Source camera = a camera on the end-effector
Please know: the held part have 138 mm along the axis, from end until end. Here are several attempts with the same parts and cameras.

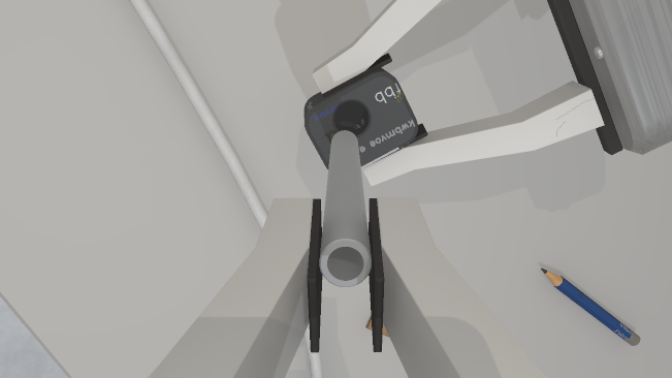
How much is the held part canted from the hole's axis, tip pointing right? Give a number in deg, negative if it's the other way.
4

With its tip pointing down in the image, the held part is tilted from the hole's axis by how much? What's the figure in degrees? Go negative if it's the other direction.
0

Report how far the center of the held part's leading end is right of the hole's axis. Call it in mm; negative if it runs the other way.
-3.2

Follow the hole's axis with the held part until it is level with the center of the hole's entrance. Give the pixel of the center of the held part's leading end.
[344, 143]

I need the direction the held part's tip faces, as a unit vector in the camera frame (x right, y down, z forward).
[0.00, -0.34, 0.94]

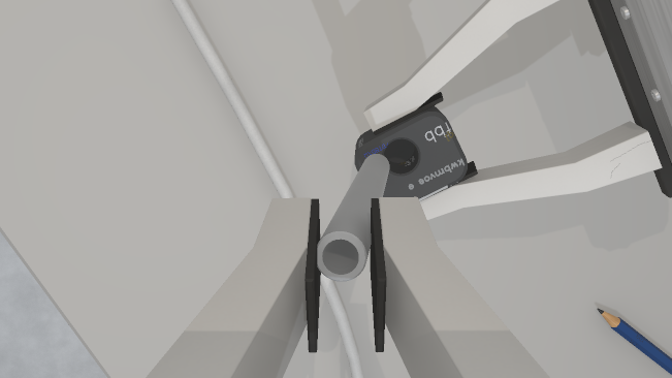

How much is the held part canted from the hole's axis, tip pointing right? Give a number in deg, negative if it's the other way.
4

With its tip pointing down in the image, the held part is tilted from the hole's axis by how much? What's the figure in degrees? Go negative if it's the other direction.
3

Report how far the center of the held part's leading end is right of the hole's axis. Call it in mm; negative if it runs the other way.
-10.5

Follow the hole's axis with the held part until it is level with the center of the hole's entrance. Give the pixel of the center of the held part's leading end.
[376, 166]

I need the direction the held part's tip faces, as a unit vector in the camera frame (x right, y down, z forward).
[0.11, -0.26, 0.96]

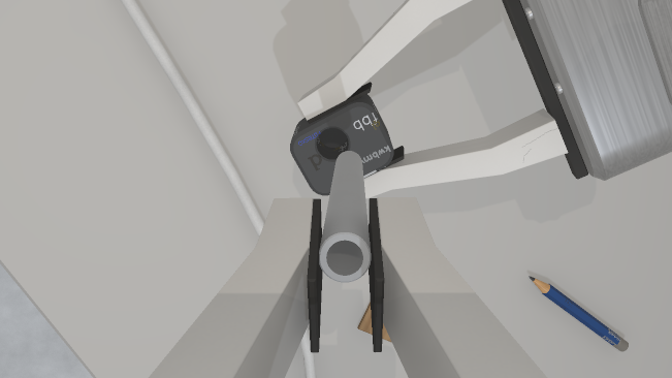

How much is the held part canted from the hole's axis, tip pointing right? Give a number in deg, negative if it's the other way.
1

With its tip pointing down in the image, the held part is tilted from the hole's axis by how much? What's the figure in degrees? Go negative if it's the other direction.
6

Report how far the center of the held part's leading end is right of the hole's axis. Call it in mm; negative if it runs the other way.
7.4

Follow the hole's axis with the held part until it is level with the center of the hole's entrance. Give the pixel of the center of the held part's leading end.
[348, 150]

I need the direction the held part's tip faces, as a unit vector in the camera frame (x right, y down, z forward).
[0.02, -0.27, 0.96]
